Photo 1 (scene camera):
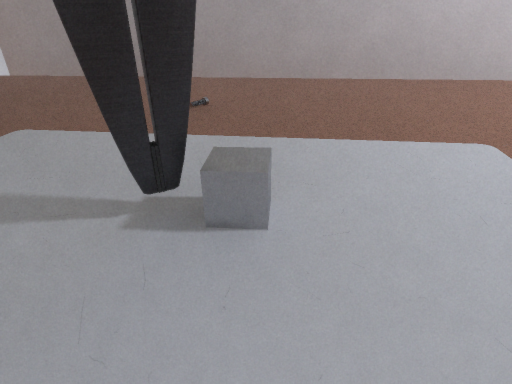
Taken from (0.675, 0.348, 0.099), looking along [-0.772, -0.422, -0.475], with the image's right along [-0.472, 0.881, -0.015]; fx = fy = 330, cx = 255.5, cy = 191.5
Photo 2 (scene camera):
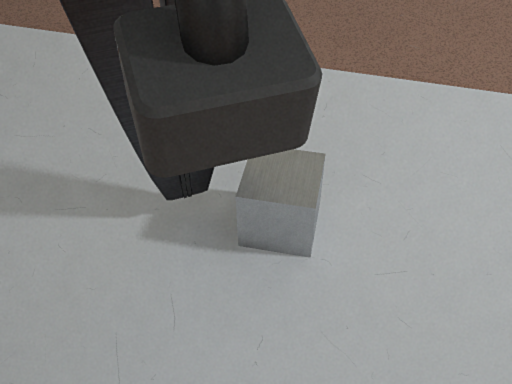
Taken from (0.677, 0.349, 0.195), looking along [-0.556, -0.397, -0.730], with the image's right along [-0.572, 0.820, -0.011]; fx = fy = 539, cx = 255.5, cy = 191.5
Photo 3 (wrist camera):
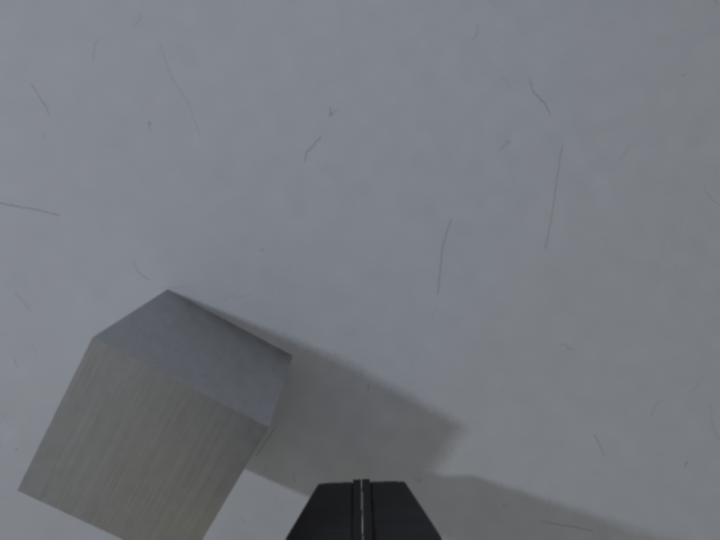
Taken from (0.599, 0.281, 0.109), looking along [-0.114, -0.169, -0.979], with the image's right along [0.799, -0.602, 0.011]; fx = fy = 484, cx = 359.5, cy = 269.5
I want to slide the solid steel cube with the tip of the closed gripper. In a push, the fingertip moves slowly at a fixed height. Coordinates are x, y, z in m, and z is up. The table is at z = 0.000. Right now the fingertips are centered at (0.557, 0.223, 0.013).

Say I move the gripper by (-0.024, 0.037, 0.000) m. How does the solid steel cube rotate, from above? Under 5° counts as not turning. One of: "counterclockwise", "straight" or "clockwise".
clockwise

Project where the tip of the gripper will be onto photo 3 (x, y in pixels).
(168, 436)

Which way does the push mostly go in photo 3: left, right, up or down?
left

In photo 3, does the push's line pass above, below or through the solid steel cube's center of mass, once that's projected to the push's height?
Below it
